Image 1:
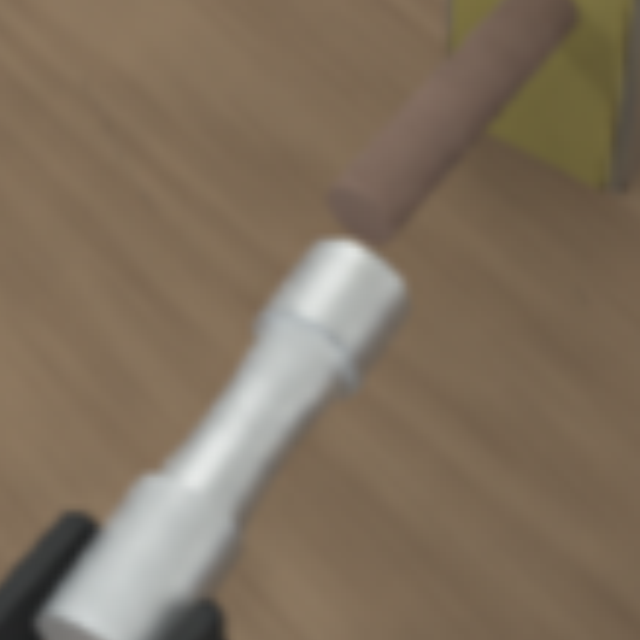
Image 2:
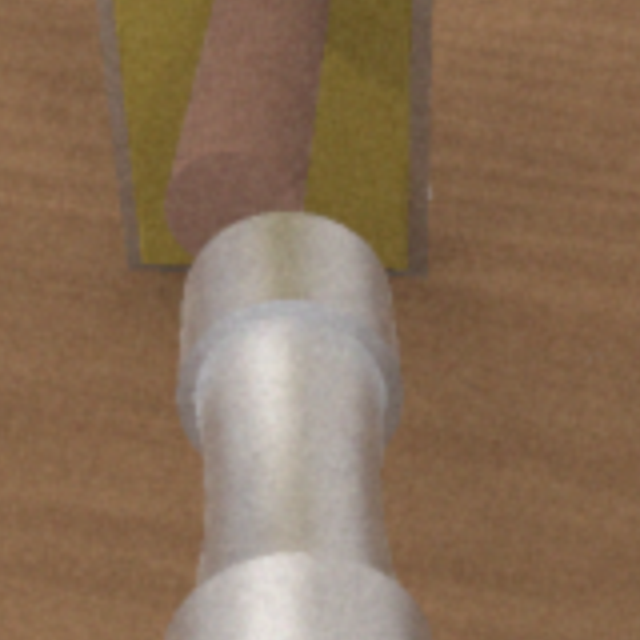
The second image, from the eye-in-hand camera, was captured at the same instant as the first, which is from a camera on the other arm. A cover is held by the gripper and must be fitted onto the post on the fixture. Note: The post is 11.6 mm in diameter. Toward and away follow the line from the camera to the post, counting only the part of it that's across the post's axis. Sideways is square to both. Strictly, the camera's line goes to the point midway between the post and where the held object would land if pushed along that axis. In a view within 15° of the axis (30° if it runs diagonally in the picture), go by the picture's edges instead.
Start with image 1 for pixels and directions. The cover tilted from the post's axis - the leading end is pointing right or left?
Left
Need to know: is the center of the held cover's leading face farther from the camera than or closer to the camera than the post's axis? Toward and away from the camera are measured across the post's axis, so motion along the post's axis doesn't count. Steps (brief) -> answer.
Image 1: leading end at (358, 283), post at (359, 216)
Image 2: leading end at (287, 304), post at (233, 213)
Let g be the gap along the axis, d the offset away from image 1's camera, and s the offset to the right in image 1
s ≈ 6.2 mm
In image 1 it looks 7.3 mm out along the axis: 0.88 g + 0.48 d - 0.01 s = 7.3
In image 2 it looks 6.4 mm out along the axis: 0.53 g + 0.83 d + 0.17 s = 6.4
Solving: g = 7.4 mm, d = 1.7 mm
Answer: Farther
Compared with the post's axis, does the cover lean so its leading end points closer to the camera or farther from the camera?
Farther
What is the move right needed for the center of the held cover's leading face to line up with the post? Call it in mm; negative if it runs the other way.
-6.2
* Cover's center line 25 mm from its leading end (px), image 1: (267, 409)
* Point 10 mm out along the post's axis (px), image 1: (318, 263)
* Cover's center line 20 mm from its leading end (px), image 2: (292, 439)
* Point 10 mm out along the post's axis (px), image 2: (220, 278)
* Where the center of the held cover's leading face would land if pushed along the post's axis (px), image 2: (294, 255)
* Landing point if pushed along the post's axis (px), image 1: (388, 248)
